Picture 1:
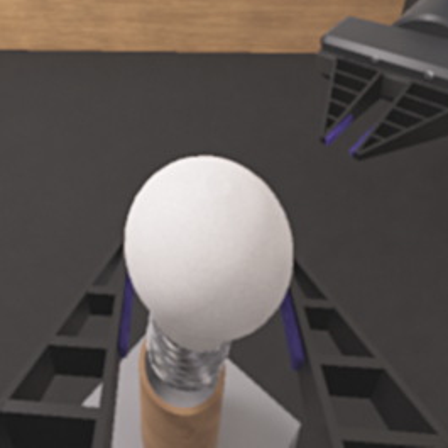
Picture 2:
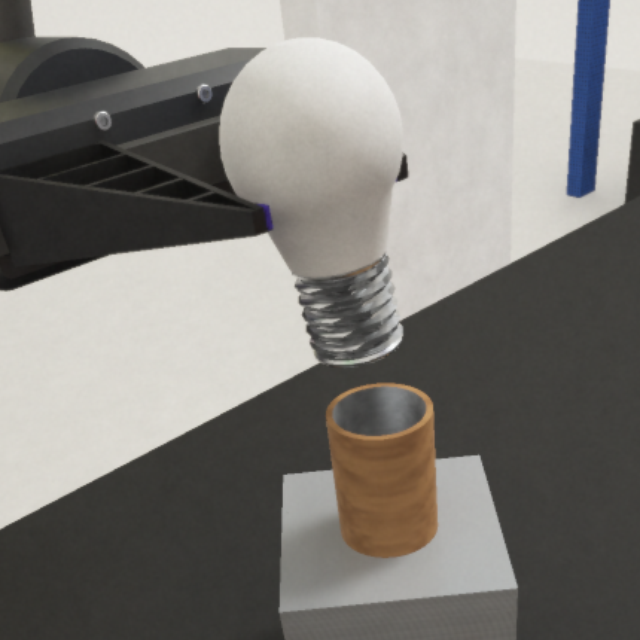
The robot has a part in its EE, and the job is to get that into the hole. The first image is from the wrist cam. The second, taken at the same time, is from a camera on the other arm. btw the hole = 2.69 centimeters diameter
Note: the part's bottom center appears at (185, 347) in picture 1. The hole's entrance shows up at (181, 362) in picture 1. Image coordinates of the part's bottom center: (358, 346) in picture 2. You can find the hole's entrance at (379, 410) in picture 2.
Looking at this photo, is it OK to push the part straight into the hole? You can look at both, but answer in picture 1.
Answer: No. Tilt the part's top 4.8 deg left and 4.9 deg farther from the camera, pivoting on its bottom. Shift the part 1.0 mm left and 5.5 mm farther from the camera. Then guide it straight in.
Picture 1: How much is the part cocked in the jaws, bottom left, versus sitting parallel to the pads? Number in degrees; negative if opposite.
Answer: +4.5
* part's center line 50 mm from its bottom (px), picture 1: (204, 250)
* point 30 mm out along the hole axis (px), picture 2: (370, 311)
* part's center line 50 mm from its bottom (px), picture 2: (315, 159)
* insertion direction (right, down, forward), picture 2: [0.08, 0.78, 0.62]
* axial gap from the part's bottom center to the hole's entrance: 18.5 mm
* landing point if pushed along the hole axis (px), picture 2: (364, 404)
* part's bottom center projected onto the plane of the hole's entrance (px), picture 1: (183, 380)
